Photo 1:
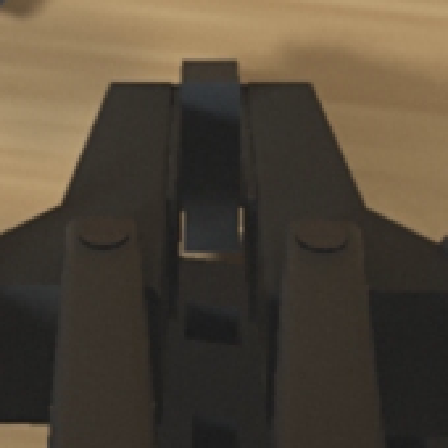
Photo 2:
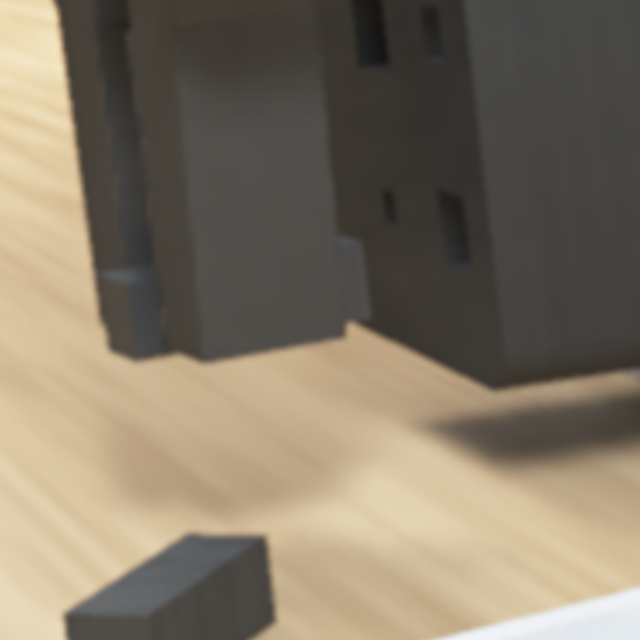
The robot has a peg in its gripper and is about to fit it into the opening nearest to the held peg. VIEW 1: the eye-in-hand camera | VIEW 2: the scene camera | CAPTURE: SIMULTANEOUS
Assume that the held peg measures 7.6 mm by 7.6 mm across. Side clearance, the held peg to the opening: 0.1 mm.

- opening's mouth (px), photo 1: (213, 323)
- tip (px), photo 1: (211, 237)
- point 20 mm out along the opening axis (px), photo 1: (230, 193)
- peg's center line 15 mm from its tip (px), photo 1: (210, 136)
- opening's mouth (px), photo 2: (454, 231)
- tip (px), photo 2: (349, 275)
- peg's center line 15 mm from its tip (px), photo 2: (208, 301)
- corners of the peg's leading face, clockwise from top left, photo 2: (328, 233), (361, 241), (370, 319), (337, 309)
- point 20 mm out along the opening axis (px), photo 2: (259, 259)
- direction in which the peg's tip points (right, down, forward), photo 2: [0.95, -0.11, 0.30]
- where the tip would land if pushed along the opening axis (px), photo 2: (462, 259)
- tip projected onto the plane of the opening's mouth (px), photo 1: (202, 310)
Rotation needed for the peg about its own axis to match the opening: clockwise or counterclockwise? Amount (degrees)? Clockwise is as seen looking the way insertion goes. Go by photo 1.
0.3° counterclockwise
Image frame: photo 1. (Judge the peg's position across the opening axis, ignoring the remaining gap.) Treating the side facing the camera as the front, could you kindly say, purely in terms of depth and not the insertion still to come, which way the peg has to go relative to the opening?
Toward the front
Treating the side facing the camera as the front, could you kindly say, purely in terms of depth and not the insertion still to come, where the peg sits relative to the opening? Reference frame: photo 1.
Behind it
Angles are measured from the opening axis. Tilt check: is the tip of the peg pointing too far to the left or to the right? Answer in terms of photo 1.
right
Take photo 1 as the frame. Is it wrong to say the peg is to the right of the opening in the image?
Yes
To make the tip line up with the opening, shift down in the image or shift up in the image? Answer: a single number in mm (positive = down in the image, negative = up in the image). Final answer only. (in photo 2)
-3
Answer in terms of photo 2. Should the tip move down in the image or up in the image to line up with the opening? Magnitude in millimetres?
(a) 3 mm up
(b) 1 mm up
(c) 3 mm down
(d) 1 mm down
a
